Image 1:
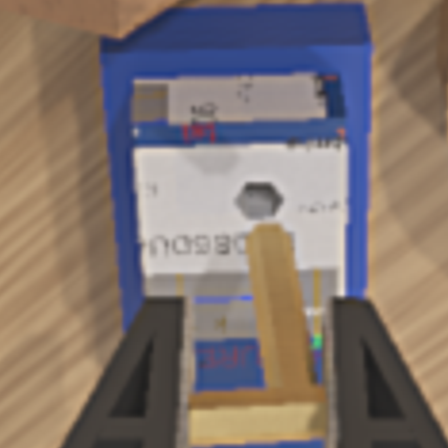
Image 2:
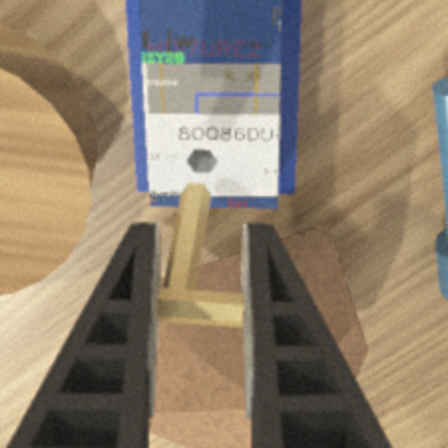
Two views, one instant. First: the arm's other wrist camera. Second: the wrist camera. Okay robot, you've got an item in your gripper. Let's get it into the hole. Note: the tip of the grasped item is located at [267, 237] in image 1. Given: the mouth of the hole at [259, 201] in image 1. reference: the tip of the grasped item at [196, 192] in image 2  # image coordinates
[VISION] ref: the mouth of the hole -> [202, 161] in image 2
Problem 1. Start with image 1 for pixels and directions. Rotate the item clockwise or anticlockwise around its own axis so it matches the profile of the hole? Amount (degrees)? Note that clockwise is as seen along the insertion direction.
anticlockwise, 1 deg

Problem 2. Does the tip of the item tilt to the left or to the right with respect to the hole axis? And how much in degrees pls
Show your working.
Tip at [267, 237]
30 mm back along its center line: [294, 393]
If it were straight, that would be at [279, 394]
The difference has a component of 15.0 px to the right
At about 9.19 px/mm, that's 15.0 / 9.19 = 1.6 mm
Its tail end leans asin(1.6 / 30) = 3° that way, so its tip points to the left
So: left, 3 deg

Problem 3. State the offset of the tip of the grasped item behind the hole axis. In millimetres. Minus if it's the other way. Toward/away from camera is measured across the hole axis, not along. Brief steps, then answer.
Image 1: tip at [267, 237], hole at [259, 201]
Image 2: tip at [196, 192], hole at [202, 161]
Let g be the gap along the axis, d the offset away from image 1's camera, and s the offset to the right in image 1
s ≈ 0.7 mm
In image 1 it looks 4.6 mm out along the axis: 0.56 g + 0.83 d = 4.6
In image 2 it looks 6.1 mm out along the axis: 0.56 g - 0.82 d + 0.11 s = 6.1
Solving: g = 9.5 mm, d = -0.9 mm
So: -0.9
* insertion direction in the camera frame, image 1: [-0.05, -0.60, 0.80]
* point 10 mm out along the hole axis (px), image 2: [199, 189]
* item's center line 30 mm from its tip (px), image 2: [178, 293]
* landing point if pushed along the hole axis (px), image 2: [198, 164]
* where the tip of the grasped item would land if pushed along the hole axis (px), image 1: [264, 195]
